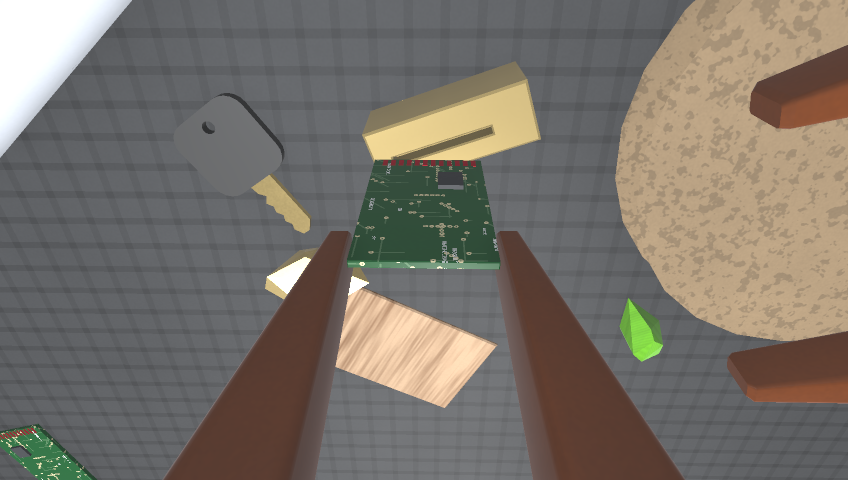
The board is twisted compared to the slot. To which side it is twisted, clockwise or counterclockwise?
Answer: Clockwise
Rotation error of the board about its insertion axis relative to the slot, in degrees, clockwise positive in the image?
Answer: +19
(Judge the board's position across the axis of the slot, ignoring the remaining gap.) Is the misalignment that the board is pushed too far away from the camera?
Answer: Yes
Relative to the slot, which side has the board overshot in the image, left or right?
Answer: Left
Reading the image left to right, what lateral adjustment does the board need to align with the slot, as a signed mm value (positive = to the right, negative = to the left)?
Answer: +3.8 mm
